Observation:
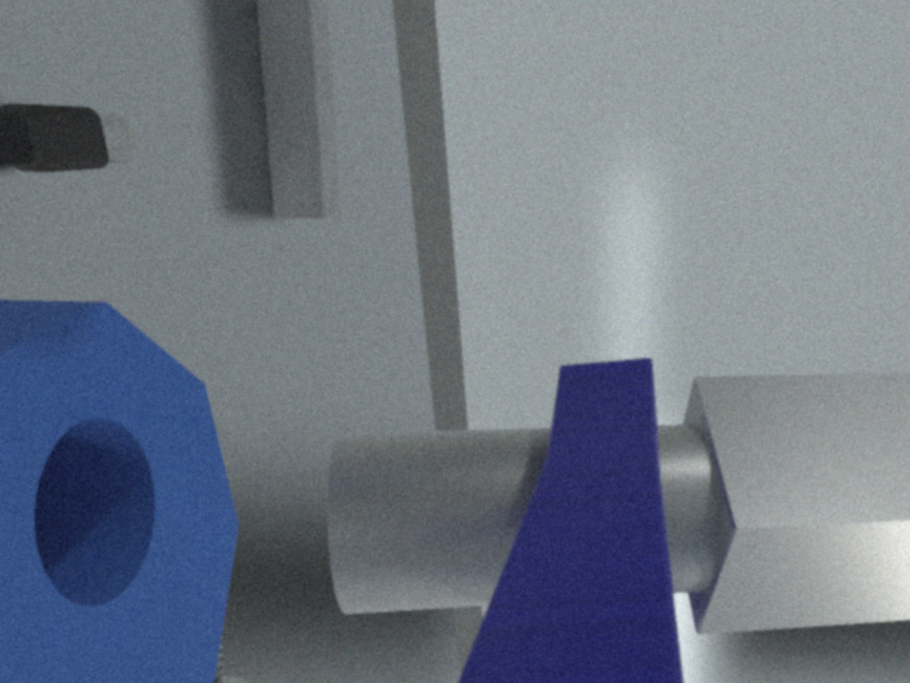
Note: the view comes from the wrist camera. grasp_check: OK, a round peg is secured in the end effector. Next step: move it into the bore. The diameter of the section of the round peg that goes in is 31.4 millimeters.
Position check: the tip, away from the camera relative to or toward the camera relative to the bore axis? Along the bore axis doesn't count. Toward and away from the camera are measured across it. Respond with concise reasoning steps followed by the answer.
Tip at (345, 523), bore at (101, 511)
Gap along the axis ≈ 39.2 mm
Pushed straight in, it lands at (119, 519)
Its miss has a component of 18.4 px away from the camera
Scale that way ≈ 3.62 px/mm
Offset = 18.4 / 3.62 = 5.1 mm
Answer: Away
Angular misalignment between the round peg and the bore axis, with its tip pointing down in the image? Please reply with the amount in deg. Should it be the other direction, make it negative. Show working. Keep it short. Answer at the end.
Tip at (345, 523)
50 mm back along its center line: (626, 510)
If it were straight, that would be at (630, 527)
The difference has a component of 17.3 px up in the image
At about 5.54 px/mm, that's 17.3 / 5.54 = 3.1 mm
Its rear end leans asin(3.1 / 50) = 4° that way, so its tip points down in the image
Answer: +4
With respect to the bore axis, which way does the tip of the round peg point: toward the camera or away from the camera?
Toward
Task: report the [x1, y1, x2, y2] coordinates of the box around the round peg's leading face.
[327, 433, 360, 612]
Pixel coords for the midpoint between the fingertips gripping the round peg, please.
(620, 476)
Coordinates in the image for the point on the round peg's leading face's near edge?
(327, 522)
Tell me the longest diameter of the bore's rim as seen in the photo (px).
189 px
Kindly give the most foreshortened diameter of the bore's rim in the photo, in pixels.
120 px
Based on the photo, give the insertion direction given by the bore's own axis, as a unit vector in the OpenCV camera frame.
[-1.00, -0.02, -0.01]
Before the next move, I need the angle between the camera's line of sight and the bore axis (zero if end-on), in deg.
58°
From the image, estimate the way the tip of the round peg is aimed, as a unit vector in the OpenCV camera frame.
[-0.99, 0.04, -0.16]
